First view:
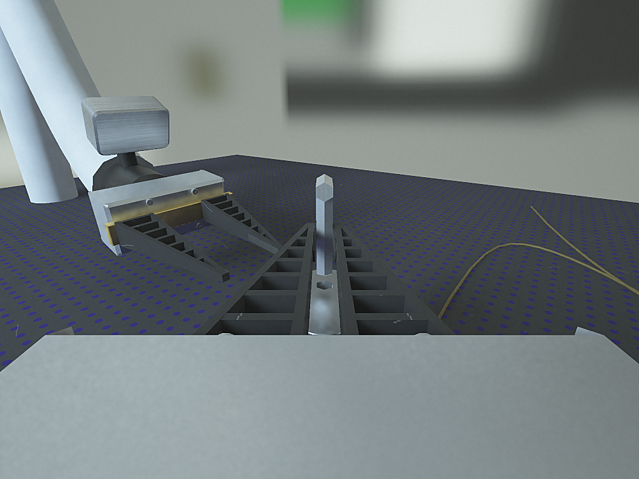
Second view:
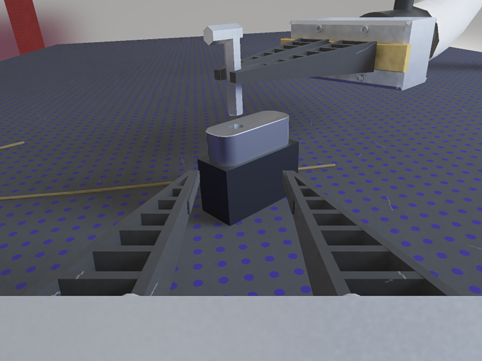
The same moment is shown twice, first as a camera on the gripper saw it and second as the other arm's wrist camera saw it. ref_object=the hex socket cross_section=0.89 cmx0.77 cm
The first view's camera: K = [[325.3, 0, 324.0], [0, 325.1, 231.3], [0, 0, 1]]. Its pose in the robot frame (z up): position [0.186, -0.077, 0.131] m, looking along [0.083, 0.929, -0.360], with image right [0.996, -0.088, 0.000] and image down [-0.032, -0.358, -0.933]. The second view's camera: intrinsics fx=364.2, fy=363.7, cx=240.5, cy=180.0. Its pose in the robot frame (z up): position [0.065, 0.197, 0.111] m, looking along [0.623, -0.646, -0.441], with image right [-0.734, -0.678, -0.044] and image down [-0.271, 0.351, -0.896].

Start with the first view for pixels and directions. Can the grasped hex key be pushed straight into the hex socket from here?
Yes. It's lined up and straight, so slide it straight in.
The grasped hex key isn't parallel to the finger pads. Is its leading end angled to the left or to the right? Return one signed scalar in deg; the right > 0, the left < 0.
0
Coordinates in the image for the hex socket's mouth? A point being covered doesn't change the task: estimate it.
(324, 285)
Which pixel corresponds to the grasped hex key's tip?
(324, 272)
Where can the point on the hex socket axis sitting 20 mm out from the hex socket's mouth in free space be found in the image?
(324, 247)
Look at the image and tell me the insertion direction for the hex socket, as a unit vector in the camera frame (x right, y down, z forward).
[0.00, 0.93, 0.36]
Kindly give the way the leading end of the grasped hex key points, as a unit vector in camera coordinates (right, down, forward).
[0.00, 0.93, 0.36]
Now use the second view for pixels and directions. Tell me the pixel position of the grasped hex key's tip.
(235, 113)
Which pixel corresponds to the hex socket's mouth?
(235, 126)
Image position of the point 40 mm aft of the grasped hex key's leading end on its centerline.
(231, 33)
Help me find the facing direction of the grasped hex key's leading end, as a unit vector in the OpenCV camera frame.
[0.04, 0.90, 0.44]
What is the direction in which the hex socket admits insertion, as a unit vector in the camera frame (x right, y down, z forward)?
[0.04, 0.90, 0.44]
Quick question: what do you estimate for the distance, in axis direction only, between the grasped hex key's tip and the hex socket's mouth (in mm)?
7.0 mm
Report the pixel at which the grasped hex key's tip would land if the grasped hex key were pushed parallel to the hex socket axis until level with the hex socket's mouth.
(235, 126)
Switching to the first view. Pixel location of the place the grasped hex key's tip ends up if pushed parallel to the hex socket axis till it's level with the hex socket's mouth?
(324, 285)
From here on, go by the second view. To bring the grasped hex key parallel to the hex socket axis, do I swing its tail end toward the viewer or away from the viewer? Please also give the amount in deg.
0°
